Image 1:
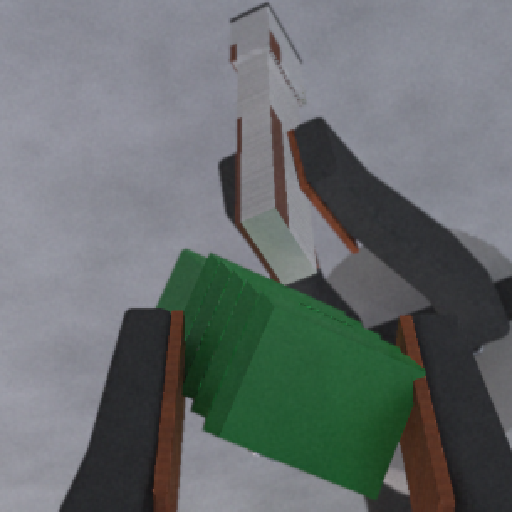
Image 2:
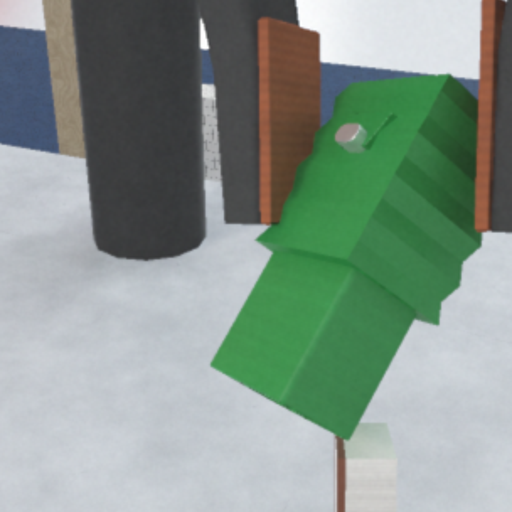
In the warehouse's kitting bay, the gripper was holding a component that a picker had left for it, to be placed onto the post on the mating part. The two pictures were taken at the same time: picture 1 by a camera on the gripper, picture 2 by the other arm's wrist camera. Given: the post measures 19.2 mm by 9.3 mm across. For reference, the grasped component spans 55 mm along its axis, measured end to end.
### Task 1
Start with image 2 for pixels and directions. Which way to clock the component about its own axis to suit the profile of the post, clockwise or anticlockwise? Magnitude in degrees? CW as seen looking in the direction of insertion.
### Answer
Clockwise, 32°
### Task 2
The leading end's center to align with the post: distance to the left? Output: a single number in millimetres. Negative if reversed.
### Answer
-14.4
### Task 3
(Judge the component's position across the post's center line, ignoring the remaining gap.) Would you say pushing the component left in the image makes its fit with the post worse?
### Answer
Yes
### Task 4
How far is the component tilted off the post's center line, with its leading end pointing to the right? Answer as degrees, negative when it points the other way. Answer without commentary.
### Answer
-29
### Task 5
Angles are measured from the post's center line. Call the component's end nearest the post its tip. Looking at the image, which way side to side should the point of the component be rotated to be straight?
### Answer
Right
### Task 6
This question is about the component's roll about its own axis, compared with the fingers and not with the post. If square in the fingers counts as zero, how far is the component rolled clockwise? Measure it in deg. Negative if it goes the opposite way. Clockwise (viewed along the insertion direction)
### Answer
+25
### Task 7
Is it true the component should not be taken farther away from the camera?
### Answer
No
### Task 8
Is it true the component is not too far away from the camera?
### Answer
Yes
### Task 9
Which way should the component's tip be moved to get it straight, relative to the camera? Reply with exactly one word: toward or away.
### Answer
away
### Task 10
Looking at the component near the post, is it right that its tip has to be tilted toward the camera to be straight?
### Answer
No
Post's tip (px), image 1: [276, 248]
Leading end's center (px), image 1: [220, 304]
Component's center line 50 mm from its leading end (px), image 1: [311, 390]
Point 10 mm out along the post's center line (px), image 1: [278, 282]
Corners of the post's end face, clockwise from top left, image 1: [235, 224], [275, 207], [317, 272], [277, 288]
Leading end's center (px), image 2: [275, 402]
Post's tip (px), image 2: [363, 439]
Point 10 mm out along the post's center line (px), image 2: [364, 380]
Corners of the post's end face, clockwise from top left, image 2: [334, 423], [386, 423], [397, 458], [337, 458]
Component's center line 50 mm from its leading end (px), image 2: [419, 140]
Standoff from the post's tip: 7.1 mm
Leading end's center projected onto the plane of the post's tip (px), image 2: [276, 444]
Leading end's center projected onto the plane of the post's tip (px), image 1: [221, 281]
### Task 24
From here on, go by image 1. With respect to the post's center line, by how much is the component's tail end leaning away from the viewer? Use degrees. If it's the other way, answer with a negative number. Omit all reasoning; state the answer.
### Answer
-29
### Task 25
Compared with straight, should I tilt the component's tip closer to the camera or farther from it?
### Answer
Closer to the camera.
